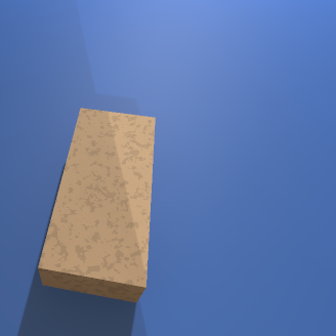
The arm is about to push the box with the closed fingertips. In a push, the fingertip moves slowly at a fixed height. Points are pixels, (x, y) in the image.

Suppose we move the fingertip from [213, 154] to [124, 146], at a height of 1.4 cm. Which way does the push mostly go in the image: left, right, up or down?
left

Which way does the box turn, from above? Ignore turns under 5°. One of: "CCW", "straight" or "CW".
CCW
